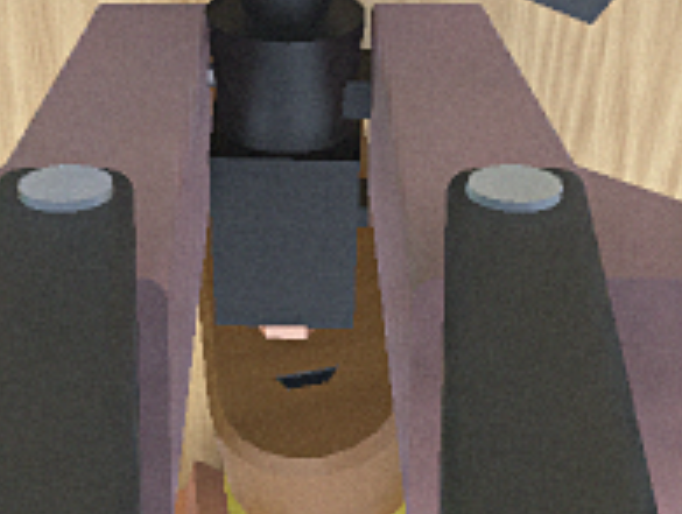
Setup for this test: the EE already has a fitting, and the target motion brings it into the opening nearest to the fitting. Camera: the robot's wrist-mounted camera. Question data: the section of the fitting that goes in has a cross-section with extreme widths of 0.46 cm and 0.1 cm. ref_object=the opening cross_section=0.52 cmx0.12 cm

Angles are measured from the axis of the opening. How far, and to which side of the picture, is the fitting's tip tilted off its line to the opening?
7° to the left
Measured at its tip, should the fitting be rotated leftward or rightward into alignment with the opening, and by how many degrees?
Rightward, 7°
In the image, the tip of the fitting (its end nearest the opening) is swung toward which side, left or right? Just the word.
left
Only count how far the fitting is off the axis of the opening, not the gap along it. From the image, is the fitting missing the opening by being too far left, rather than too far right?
Yes
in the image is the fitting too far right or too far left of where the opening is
too far left
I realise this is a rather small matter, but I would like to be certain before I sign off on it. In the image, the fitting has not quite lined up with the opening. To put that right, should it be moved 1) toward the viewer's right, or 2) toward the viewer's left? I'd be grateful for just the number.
1
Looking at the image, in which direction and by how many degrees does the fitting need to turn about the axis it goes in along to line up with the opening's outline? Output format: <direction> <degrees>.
counterclockwise 9
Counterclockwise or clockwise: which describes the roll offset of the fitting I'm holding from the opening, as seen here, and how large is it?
Clockwise, 9°.
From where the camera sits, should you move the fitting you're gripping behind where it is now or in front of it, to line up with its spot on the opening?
Behind
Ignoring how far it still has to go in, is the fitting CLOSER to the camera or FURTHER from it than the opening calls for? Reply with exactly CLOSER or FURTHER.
CLOSER
